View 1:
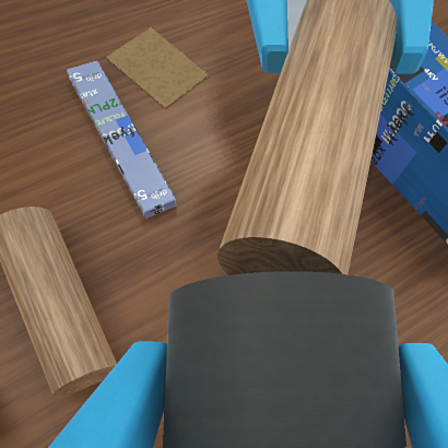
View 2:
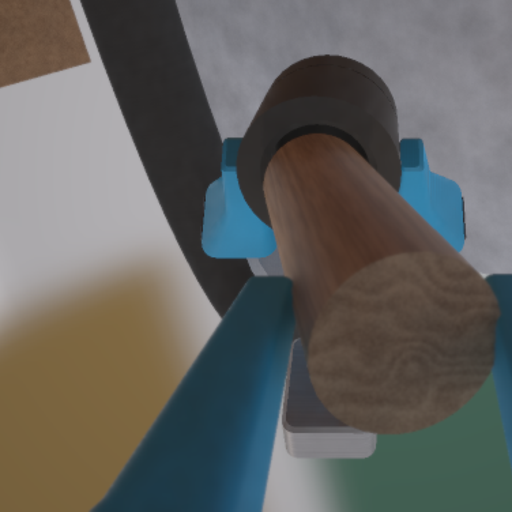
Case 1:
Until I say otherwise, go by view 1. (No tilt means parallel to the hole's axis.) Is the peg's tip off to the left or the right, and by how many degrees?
The left, 15°

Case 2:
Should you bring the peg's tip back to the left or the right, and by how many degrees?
The right, 15°

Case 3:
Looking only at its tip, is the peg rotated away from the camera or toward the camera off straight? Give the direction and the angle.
Toward the camera, 12°

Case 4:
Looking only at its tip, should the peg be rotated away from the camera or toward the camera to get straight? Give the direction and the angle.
Away from the camera, 12°

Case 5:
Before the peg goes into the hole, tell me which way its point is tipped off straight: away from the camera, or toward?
Toward
